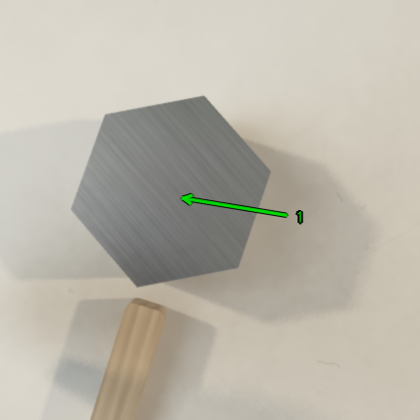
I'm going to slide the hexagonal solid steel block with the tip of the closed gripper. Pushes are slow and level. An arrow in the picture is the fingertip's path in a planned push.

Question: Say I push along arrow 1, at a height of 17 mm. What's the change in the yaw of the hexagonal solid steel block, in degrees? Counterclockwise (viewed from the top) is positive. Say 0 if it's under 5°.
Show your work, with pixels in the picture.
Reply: The push goes from (285, 215) to (183, 198).
In the picture, it goes mostly left.
The center of mass is at (172, 195).
The push's line passes through the center of mass.
Pushing left, through the center of mass, slides it with almost no turn.
Answer: 0
